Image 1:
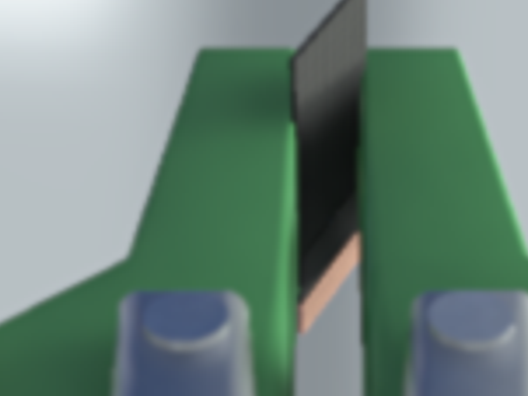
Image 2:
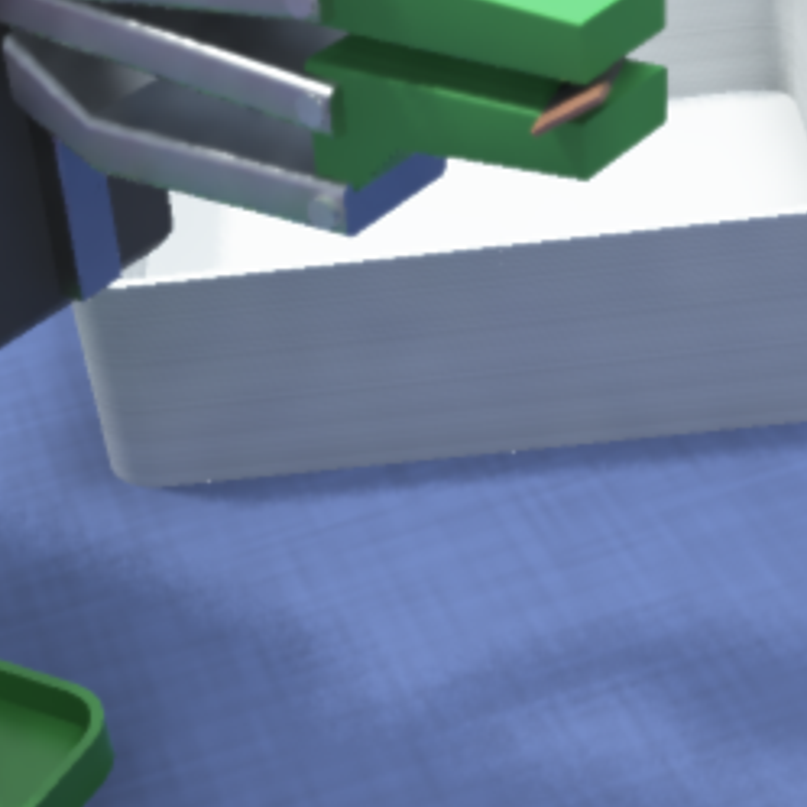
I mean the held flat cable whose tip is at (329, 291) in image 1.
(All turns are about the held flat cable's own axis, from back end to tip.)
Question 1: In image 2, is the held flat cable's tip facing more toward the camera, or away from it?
Toward
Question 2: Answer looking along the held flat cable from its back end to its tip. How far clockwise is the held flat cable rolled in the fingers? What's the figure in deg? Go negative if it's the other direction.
+31
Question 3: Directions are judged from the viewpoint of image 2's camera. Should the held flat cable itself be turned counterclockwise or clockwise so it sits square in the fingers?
Clockwise
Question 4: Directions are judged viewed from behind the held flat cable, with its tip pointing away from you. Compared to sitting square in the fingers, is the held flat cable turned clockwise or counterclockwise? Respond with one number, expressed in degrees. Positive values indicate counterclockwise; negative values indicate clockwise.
-31
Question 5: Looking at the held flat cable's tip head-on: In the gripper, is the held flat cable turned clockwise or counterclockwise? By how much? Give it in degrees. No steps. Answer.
Counterclockwise, 31 deg
